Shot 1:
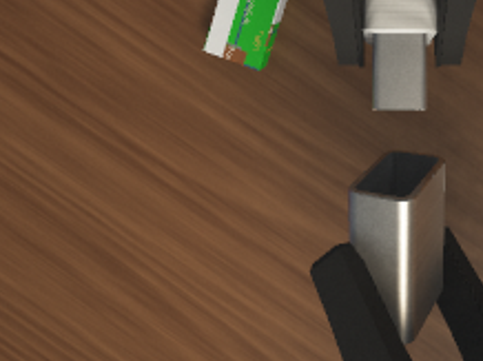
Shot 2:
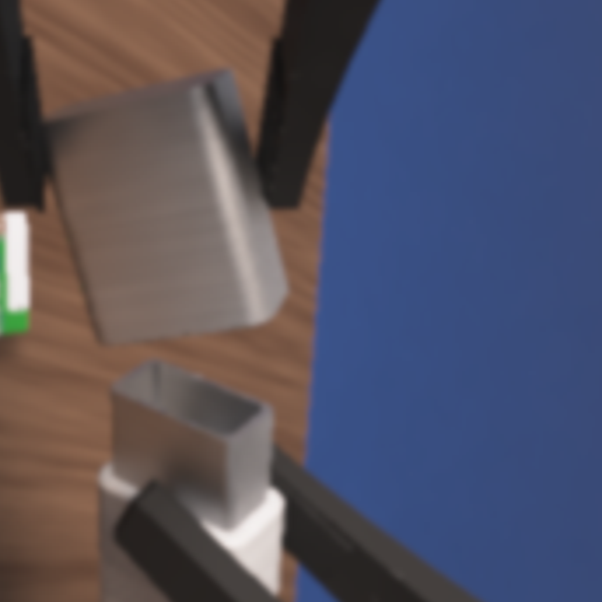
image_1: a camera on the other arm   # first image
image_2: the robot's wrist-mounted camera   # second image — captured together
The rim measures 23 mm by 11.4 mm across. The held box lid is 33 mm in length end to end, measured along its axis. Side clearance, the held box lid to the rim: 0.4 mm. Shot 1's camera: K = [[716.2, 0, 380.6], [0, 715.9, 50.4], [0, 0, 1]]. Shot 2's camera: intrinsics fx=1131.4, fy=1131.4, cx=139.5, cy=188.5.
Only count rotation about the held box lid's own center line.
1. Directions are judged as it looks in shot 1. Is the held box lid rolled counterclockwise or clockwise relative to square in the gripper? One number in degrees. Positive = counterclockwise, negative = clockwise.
18.6
